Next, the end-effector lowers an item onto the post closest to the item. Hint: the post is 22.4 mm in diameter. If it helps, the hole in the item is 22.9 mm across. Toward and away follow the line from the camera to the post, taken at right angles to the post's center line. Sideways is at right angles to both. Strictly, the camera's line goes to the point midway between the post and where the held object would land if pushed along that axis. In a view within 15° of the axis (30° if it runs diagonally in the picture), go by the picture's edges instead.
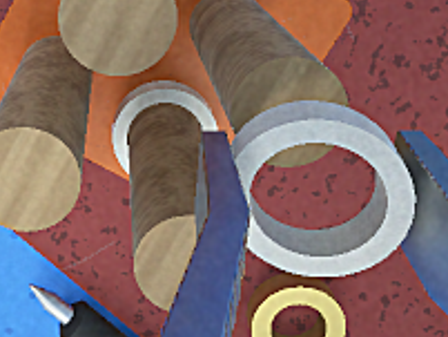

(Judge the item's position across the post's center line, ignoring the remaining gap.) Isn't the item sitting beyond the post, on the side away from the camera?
Yes

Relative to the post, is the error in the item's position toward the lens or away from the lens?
Away from the lens

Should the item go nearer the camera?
Yes

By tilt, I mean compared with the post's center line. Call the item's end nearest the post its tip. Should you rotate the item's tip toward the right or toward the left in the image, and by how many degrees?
Toward the left, 10°

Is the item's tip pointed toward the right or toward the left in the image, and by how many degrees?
Toward the right, 10°
